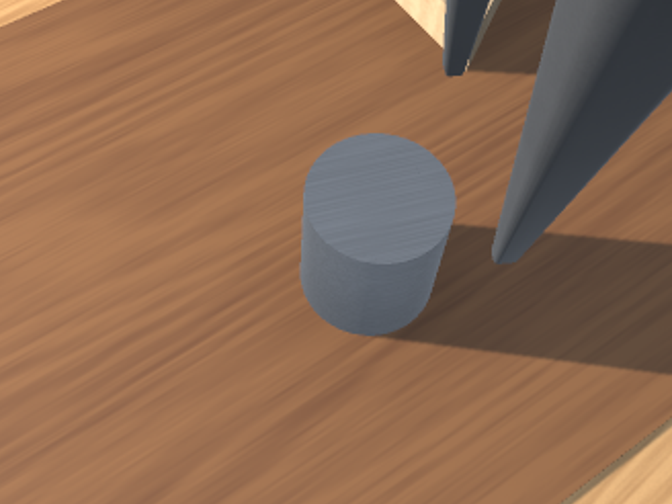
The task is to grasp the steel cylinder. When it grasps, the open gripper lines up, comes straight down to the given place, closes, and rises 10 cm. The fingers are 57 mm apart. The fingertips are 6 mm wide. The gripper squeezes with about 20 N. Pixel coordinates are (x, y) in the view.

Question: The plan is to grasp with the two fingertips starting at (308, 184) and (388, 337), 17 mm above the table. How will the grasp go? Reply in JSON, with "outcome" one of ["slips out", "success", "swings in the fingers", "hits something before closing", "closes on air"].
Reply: {"outcome": "success"}
